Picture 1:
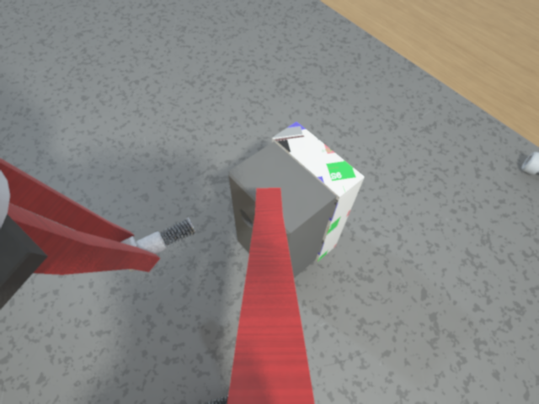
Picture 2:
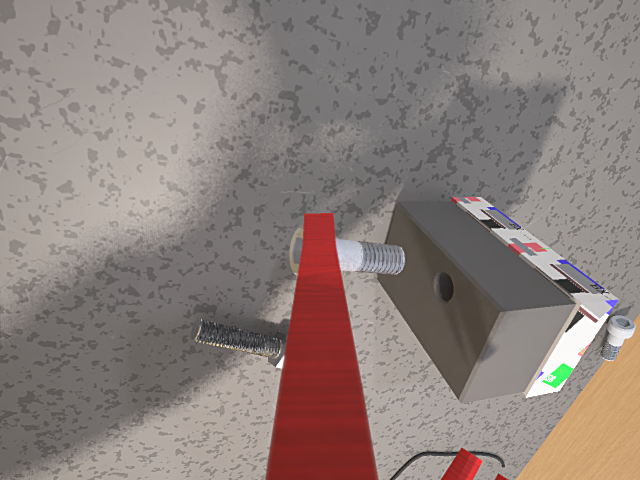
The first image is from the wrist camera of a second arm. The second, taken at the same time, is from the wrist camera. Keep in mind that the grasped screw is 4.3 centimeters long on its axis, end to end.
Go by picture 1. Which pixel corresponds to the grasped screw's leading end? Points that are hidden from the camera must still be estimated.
(191, 225)
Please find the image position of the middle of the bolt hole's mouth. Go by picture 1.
(245, 218)
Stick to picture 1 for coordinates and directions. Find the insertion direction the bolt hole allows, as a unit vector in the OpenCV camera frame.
[0.75, -0.55, 0.36]
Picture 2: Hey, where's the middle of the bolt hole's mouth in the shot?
(443, 287)
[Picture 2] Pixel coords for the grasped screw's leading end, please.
(396, 260)
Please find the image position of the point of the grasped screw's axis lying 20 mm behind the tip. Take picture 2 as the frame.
(353, 256)
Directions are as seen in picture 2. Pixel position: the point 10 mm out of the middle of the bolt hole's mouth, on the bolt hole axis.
(423, 288)
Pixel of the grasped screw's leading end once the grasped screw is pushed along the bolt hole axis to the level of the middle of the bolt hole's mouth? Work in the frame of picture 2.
(456, 256)
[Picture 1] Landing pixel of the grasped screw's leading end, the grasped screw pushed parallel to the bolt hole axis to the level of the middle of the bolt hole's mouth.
(228, 199)
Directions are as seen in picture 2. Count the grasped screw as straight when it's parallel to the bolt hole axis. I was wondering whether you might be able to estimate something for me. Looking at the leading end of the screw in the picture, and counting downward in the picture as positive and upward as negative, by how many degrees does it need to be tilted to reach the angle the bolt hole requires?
-7°
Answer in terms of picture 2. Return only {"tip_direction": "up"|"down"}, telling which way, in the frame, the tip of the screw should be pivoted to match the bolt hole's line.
{"tip_direction": "up"}
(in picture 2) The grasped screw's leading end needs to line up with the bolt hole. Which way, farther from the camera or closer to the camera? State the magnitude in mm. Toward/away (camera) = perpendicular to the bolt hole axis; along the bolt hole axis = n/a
11.4 mm farther
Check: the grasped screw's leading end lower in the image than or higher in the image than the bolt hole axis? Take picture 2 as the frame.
Higher
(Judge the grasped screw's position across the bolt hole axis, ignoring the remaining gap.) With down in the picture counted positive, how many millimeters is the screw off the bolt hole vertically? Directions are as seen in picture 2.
-12.6 mm
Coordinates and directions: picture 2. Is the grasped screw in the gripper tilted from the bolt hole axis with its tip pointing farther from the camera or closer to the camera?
Farther
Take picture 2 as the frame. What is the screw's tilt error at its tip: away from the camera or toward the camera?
The tip is off by 7° away from the camera.
